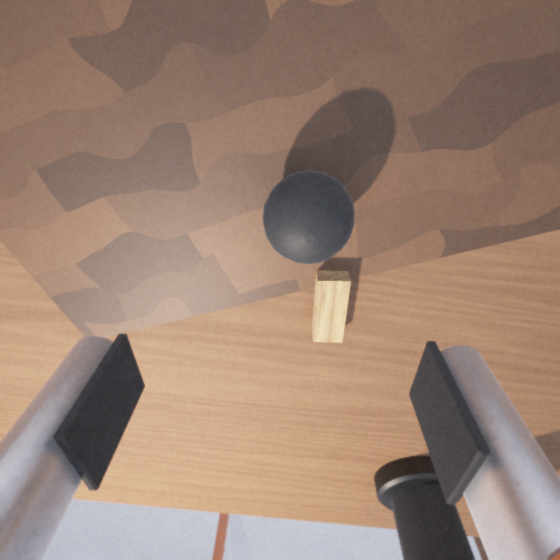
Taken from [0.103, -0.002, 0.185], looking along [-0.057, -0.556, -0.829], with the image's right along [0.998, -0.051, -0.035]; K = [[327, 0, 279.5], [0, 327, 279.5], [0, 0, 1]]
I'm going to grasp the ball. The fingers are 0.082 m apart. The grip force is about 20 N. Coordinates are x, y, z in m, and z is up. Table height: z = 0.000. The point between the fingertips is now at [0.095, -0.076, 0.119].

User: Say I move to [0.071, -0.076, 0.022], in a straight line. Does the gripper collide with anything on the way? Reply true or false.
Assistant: true

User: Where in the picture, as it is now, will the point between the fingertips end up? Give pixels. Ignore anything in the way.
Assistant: [239, 228]
